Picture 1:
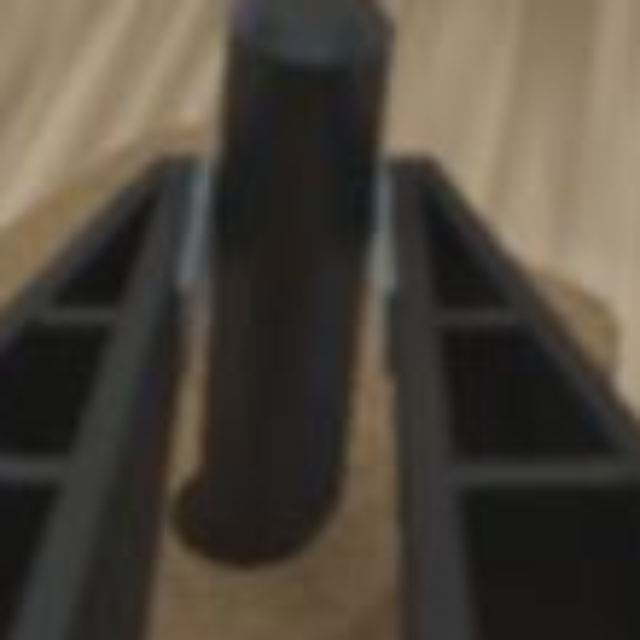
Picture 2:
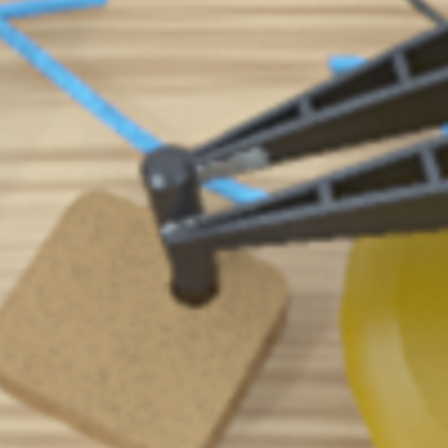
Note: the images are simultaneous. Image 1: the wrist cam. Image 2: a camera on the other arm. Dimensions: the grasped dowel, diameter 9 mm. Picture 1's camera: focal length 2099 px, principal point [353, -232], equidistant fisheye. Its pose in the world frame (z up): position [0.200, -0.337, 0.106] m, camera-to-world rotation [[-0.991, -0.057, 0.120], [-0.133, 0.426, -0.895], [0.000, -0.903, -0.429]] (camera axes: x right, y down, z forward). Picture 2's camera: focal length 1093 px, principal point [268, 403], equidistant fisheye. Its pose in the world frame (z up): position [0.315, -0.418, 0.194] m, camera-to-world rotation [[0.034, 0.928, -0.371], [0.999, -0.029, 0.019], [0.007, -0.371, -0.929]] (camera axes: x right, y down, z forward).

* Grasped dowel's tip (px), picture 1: [269, 498]
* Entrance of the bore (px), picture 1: [247, 511]
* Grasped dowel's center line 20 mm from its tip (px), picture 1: [293, 226]
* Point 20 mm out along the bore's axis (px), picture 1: [236, 261]
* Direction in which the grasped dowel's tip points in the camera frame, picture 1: [-0.09, 0.93, 0.35]
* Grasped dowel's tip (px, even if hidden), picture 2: [196, 274]
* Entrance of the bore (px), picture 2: [195, 285]
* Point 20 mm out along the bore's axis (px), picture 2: [188, 230]
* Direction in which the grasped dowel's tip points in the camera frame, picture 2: [0.09, 0.43, 0.90]
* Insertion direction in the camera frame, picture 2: [-0.01, 0.37, 0.93]
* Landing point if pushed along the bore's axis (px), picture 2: [196, 278]
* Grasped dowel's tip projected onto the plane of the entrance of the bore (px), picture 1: [270, 517]
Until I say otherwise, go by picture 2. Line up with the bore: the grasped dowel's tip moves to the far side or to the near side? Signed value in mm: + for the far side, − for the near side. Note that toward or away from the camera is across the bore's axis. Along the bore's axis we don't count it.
-1
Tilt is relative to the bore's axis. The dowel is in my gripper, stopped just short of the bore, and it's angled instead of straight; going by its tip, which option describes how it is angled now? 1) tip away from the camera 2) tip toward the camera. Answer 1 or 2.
2
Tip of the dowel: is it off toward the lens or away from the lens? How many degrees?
Toward the lens, 5°
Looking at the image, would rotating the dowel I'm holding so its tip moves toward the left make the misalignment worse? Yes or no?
No
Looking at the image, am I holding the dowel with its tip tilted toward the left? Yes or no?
No
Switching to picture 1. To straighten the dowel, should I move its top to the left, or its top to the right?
Top to the left
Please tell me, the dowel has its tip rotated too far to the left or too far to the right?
Too far to the left.
